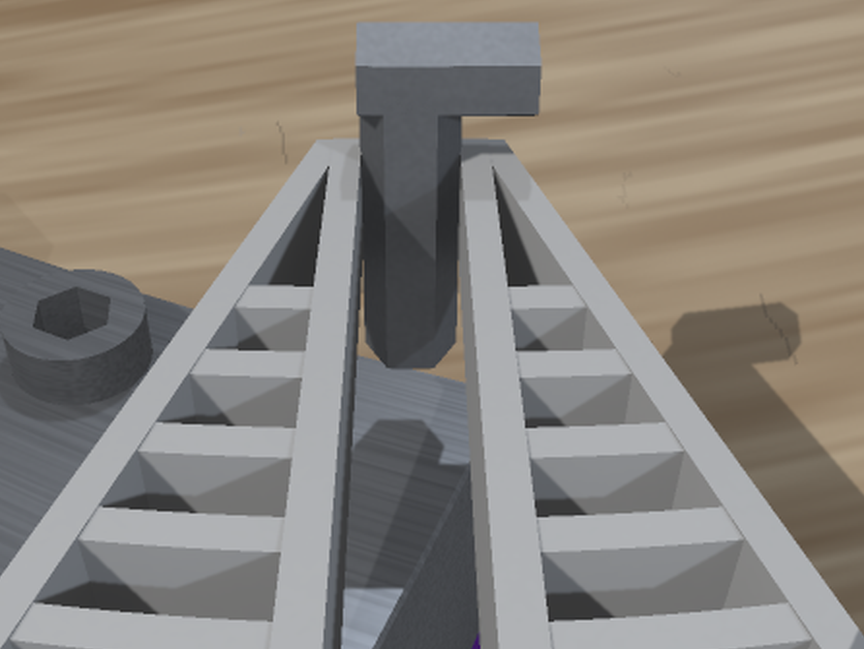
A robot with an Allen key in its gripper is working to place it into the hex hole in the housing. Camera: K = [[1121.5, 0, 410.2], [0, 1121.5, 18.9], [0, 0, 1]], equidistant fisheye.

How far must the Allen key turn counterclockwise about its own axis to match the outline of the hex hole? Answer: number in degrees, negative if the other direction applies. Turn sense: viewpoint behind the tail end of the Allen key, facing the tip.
-21

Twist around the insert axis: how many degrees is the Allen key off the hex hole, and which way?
21°, counterclockwise

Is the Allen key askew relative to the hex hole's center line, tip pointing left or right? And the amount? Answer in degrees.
0 deg

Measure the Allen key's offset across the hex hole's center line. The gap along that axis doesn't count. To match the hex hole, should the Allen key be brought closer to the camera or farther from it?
Farther

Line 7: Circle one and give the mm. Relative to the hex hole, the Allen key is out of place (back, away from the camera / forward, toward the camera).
Forward, toward the camera, 16.6 mm

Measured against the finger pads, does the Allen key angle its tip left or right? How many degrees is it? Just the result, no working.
0 deg

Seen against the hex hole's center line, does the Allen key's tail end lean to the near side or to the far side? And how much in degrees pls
0 deg

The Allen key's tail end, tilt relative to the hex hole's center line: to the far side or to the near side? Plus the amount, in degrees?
0 deg
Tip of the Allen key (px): (410, 346)
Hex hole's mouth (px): (72, 312)
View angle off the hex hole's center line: 53 deg
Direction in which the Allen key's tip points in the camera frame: [0.00, 0.92, 0.40]

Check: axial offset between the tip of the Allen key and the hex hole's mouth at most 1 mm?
No
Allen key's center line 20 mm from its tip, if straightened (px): (410, 188)
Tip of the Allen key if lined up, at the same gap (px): (67, 288)
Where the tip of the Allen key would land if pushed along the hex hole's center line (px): (410, 371)
